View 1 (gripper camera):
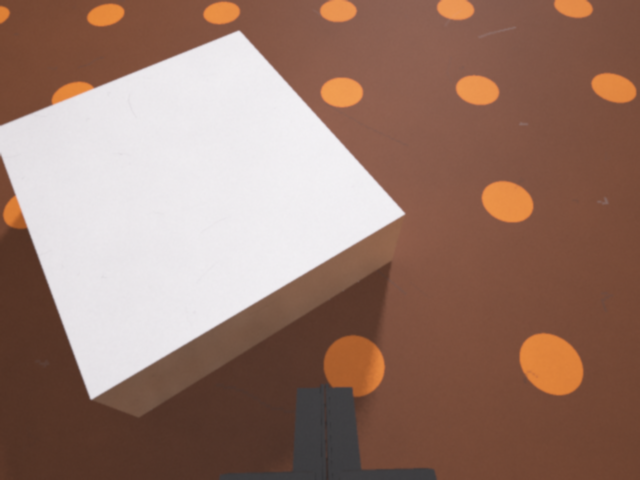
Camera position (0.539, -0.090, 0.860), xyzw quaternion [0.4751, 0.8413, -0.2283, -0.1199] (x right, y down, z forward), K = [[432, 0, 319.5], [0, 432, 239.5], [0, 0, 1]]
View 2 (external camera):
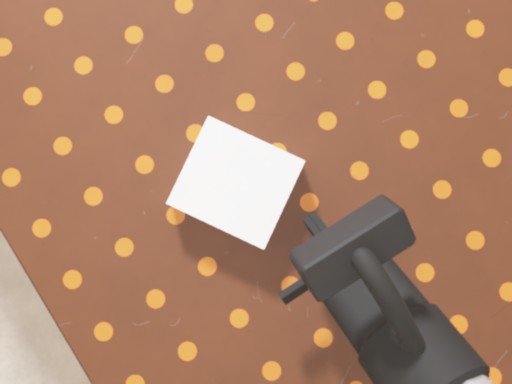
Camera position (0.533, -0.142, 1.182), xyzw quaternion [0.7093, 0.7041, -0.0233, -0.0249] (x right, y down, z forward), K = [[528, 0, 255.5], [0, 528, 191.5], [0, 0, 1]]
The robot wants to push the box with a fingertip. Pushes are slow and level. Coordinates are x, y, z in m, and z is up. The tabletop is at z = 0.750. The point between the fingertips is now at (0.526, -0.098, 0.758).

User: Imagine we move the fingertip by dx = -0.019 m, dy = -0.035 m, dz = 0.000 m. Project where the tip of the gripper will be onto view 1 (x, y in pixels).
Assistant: (248, 267)

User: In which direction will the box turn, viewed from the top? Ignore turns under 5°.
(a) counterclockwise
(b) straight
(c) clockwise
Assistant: b
